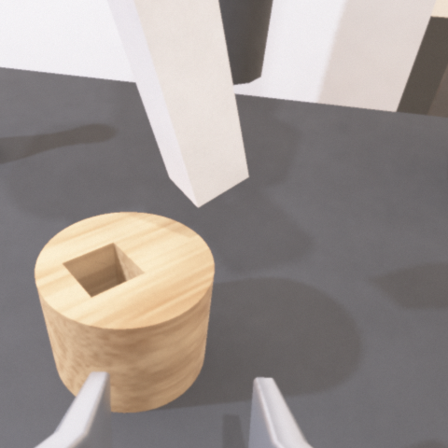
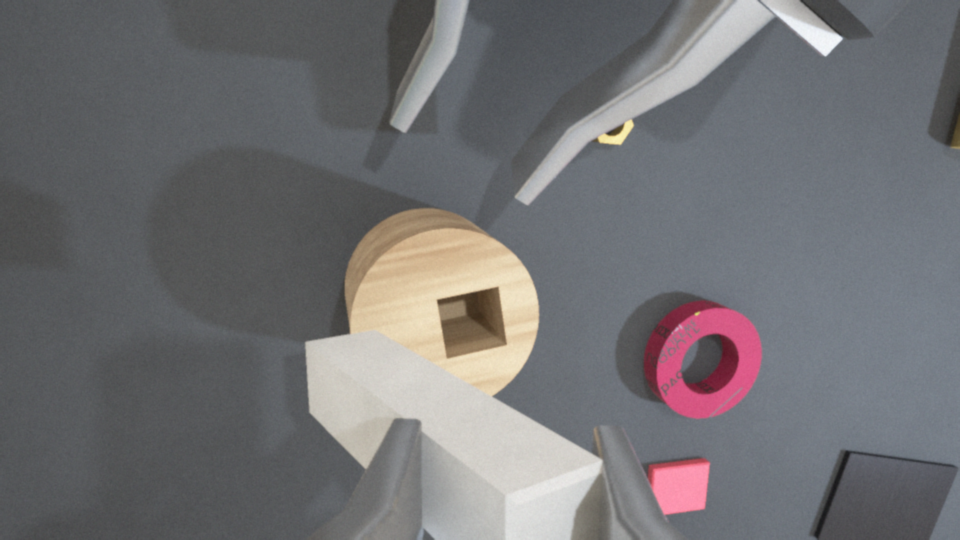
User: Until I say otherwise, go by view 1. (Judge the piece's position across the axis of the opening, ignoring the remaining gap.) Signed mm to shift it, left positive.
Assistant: 31 mm
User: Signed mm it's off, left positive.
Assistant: -31 mm
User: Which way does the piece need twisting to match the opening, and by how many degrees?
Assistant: Counterclockwise, 9°
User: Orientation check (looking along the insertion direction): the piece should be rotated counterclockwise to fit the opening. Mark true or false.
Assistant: True
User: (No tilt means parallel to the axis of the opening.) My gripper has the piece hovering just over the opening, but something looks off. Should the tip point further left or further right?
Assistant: Further left.
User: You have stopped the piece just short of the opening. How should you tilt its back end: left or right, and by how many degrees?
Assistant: Right, 17°
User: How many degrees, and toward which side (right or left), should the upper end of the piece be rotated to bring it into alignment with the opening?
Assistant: 17° to the right
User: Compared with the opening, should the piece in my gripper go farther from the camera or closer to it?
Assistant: It should go closer to the camera.
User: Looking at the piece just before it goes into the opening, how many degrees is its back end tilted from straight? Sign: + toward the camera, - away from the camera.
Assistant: +11°
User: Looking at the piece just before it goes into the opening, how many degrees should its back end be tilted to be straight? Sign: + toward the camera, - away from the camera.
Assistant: -11°
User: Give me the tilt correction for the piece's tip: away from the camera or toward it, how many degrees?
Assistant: Toward the camera, 11°
